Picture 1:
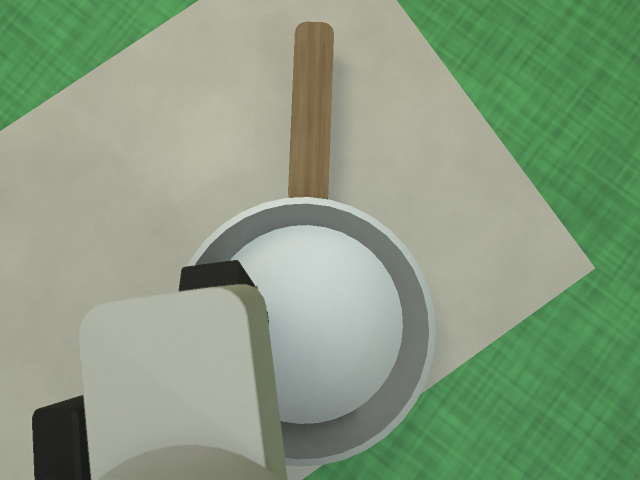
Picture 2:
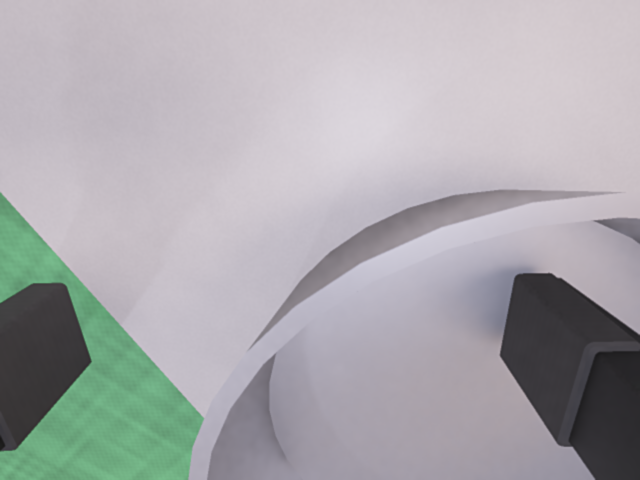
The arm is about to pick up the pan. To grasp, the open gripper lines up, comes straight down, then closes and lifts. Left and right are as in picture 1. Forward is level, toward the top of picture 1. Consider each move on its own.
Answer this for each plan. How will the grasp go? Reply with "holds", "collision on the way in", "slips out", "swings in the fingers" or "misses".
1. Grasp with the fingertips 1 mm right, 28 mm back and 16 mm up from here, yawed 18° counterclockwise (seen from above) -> collision on the way in
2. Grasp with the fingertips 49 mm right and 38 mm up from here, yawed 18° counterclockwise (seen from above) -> misses
